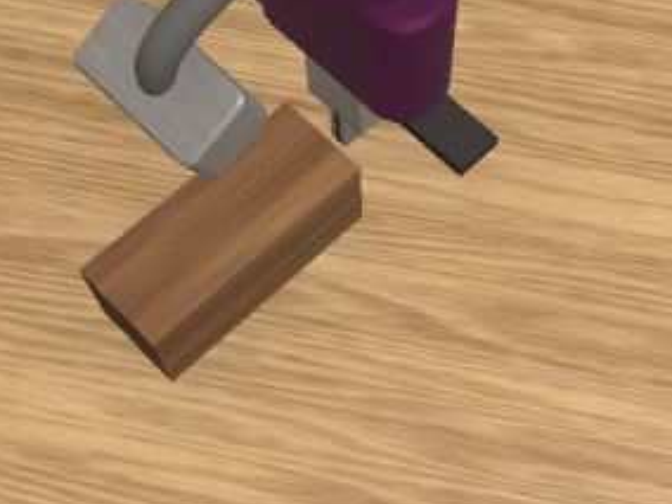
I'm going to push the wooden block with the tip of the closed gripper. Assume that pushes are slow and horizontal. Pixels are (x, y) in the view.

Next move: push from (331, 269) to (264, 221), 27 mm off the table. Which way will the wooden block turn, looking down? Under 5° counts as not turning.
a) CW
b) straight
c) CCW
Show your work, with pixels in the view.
In the view, it goes mostly left.
The center of mass is at (229, 241). Projected to the push's height, it's at (227, 234).
The push's line passes above the center of mass.
Pushing left, above the center of mass, turns it counterclockwise.
Answer: c
